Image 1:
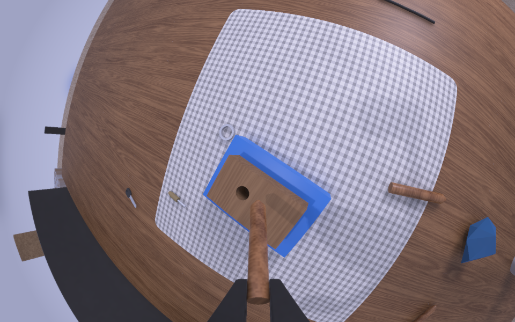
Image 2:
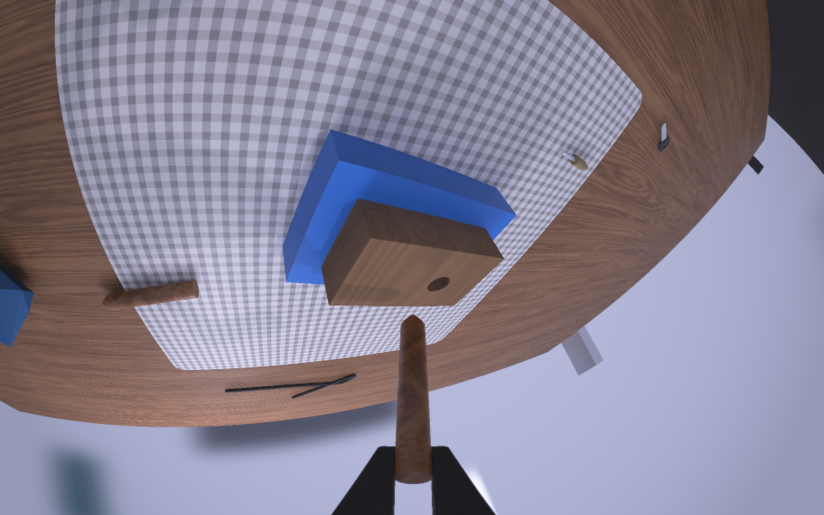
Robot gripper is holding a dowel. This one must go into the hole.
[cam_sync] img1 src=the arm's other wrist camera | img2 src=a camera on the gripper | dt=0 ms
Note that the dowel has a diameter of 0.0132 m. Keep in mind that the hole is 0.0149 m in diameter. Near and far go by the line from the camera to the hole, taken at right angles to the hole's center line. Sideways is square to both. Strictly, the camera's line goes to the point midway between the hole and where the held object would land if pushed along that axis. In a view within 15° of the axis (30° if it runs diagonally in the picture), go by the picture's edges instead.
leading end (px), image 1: (257, 201)
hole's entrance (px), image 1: (242, 193)
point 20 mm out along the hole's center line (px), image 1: (233, 196)
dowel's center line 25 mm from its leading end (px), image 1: (258, 221)
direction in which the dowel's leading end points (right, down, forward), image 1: [0.00, -0.46, 0.89]
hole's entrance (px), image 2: (438, 284)
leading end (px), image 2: (412, 317)
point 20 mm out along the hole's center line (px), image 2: (451, 312)
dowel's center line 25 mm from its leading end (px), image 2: (412, 349)
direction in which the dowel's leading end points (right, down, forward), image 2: [0.00, -0.46, 0.89]
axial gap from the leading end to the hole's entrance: 17.2 mm
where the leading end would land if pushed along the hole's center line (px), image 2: (403, 292)
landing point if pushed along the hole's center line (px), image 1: (263, 198)

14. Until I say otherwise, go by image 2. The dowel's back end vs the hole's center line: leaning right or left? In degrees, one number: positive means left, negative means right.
11

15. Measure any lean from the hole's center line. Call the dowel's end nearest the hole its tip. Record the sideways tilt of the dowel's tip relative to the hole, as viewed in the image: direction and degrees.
Right, 11°

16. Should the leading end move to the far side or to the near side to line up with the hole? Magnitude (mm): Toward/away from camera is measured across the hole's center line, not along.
far side, 8.2 mm

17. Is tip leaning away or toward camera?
away

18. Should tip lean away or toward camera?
toward

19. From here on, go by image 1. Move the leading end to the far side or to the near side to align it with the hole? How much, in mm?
far side, 17.7 mm

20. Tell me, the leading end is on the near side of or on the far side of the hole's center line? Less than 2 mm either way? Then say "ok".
near side

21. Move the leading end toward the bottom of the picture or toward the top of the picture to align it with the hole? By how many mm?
up, 14.3 mm

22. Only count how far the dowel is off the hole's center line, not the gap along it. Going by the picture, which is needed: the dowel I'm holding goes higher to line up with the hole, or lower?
higher
